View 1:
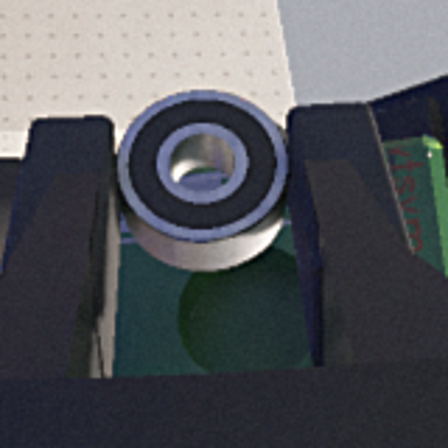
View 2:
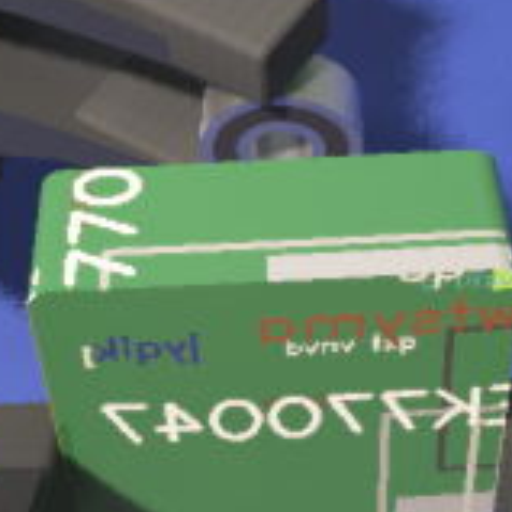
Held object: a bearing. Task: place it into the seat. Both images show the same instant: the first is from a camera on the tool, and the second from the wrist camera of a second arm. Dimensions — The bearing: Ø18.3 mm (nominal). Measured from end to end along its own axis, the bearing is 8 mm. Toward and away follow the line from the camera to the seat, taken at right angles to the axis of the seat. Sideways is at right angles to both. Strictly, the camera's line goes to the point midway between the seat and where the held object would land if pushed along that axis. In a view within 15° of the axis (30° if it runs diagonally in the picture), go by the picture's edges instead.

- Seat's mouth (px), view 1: (249, 312)
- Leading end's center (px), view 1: (204, 194)
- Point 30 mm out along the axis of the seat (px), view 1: (205, 233)
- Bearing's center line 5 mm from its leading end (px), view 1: (202, 173)
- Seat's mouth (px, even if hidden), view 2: (247, 357)
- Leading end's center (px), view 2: (281, 150)
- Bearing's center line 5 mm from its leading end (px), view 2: (282, 116)
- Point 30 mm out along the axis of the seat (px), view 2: (242, 156)
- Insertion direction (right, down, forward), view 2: [0.03, 0.65, -0.76]
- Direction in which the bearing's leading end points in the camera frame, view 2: [-0.03, 0.78, -0.63]
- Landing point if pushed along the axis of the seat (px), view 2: (293, 354)
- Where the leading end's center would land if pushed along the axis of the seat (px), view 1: (248, 280)

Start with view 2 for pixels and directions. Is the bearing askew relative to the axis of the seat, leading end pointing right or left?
Left

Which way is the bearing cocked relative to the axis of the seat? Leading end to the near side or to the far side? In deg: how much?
Far side, 10°

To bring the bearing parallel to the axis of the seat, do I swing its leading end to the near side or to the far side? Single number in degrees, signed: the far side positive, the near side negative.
-10

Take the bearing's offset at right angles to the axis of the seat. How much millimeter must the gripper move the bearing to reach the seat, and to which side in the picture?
4 mm to the left

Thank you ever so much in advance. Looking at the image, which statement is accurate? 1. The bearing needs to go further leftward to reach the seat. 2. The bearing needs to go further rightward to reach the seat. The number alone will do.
1

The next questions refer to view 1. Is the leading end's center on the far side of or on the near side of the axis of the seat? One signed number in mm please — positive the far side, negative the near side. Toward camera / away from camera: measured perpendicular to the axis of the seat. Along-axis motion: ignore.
4

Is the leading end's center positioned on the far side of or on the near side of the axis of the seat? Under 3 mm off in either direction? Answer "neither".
Far side
